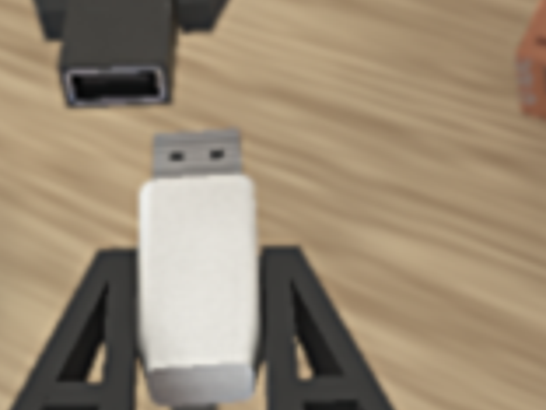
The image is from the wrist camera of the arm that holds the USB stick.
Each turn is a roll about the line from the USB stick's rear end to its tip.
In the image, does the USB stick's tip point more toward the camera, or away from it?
Away
